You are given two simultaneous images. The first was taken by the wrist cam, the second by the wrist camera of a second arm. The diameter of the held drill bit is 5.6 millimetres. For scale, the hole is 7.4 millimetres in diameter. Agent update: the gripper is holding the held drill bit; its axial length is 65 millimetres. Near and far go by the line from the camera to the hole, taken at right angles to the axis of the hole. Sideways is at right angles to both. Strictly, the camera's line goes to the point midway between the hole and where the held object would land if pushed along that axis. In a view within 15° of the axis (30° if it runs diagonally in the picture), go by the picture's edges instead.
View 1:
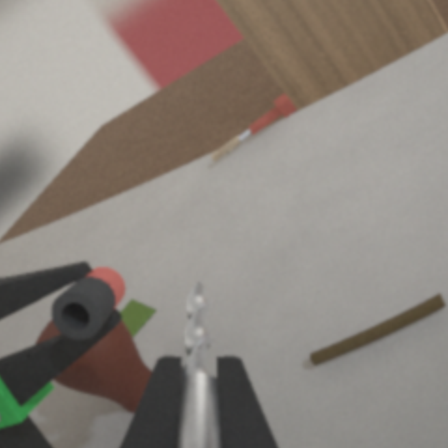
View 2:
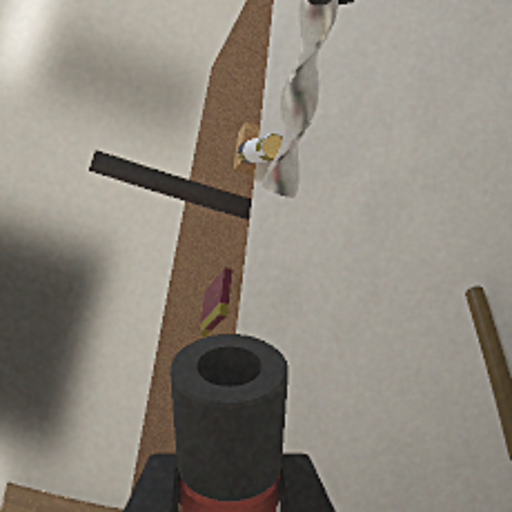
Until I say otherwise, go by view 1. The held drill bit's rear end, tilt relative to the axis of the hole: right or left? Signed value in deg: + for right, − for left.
7

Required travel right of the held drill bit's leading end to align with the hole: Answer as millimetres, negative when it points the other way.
-21.7

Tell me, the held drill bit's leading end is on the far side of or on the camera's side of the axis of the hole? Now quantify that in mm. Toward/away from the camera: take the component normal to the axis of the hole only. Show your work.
View 1: leading end at (199, 292), hole at (75, 316)
View 2: leading end at (279, 191), hole at (229, 365)
Let g be the gap along the axis, d the offset away from view 1's camera, and s the offset to the right in view 1
s ≈ 21.7 mm
In view 1 it looks -22.3 mm out along the axis: 0.41 g + 0.89 d - 0.19 s = -22.3
In view 2 it looks 26.9 mm out along the axis: 0.77 g - 0.56 d + 0.3 s = 26.9
Solving: g = 8.7 mm, d = -24.4 mm
=> 24.4 mm to the camera's side

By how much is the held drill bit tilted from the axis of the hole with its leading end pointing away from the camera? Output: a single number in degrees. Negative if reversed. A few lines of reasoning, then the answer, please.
Leading end at (199, 292)
30 mm back along its center line: (199, 366)
If it were straight, that would be at (192, 338)
The difference has a component of 21.8 px away from the camera
At about 5.53 px/mm, that's 21.8 / 5.53 = 3.9 mm
Its rear end leans asin(3.9 / 30) = 7° that way, so its leading end points towards the camera
=> -7
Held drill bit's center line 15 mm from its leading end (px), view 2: (299, 101)
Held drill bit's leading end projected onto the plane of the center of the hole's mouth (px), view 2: (277, 240)
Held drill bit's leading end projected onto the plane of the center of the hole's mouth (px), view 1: (201, 283)
